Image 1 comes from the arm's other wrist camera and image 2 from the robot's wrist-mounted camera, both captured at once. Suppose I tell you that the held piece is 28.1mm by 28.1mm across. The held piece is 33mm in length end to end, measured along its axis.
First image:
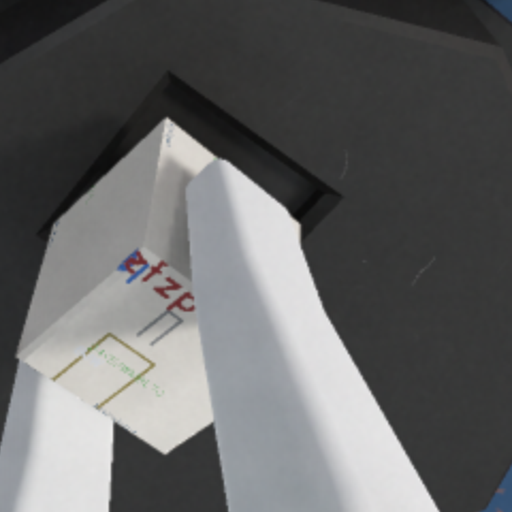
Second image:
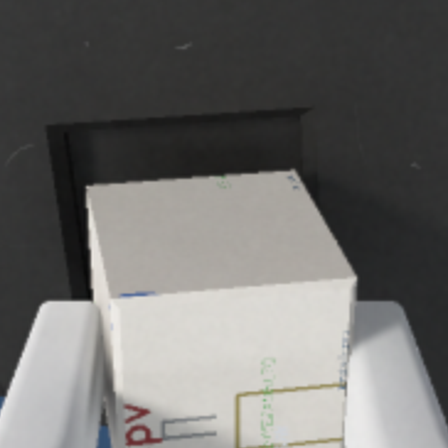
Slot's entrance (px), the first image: (187, 216)
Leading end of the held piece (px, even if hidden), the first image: (175, 220)
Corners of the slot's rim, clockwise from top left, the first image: (170, 87), (327, 199), (203, 329), (51, 233)
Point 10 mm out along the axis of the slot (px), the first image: (189, 246)
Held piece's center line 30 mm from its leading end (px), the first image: (156, 349)
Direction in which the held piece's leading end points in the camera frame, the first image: [0.12, -0.64, 0.76]
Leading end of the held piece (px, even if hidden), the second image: (192, 267)
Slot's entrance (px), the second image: (190, 236)
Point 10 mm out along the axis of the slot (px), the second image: (189, 270)
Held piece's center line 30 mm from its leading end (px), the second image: (231, 383)
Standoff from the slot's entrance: 4 mm
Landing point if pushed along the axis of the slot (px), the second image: (192, 253)
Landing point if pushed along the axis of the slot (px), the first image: (174, 208)

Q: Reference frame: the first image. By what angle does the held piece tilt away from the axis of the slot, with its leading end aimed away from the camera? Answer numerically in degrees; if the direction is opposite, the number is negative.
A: -8

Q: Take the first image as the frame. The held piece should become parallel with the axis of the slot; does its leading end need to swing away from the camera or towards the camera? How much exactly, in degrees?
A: Away, 8°

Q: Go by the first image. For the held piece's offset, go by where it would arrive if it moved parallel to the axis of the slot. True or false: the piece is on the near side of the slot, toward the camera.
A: True

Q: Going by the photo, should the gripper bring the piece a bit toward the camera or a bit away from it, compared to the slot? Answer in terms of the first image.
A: A bit away from the camera, 2 mm.

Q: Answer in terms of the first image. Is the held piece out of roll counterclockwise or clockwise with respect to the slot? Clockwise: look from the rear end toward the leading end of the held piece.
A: Clockwise

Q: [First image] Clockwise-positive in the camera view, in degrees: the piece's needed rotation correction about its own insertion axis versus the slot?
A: -4°

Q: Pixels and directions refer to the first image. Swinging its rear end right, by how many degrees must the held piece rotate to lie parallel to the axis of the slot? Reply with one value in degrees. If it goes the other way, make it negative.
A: 7

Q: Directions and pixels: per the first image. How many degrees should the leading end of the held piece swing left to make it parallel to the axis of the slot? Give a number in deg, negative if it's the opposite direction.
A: 7

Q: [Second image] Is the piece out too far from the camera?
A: Yes

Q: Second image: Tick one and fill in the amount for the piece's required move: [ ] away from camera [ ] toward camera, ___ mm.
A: Toward camera, 3 mm
